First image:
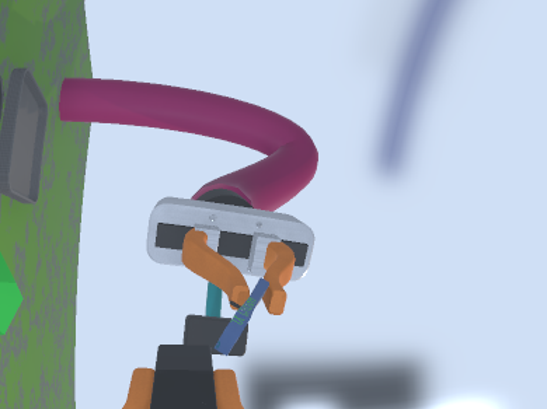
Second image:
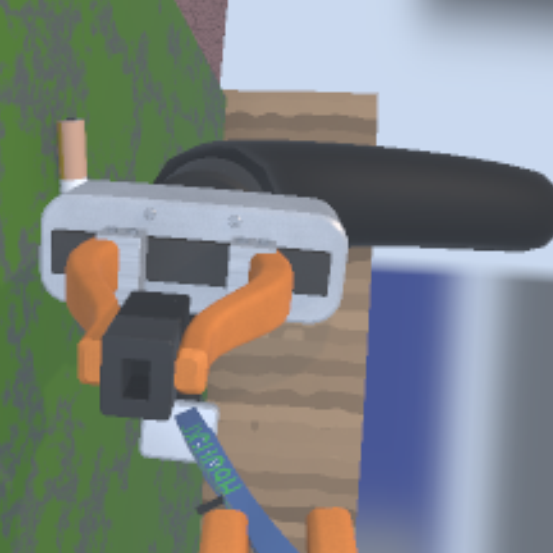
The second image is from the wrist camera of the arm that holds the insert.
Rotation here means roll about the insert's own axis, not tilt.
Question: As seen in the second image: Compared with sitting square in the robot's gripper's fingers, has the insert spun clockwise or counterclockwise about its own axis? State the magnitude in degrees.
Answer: counterclockwise, 18°

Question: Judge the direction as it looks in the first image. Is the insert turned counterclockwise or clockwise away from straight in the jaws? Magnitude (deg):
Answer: clockwise, 18°

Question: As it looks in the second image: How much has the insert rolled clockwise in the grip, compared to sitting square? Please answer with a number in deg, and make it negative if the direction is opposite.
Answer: -18
